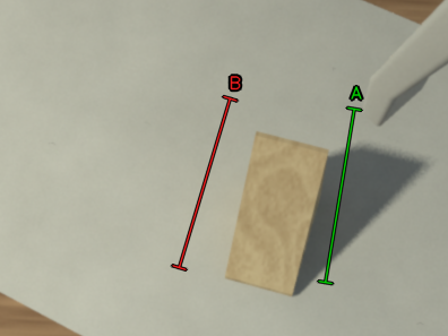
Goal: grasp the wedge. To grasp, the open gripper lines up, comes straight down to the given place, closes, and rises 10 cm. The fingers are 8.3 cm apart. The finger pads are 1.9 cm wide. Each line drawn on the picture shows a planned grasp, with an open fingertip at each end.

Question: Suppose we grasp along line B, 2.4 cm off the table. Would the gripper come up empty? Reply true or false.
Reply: true
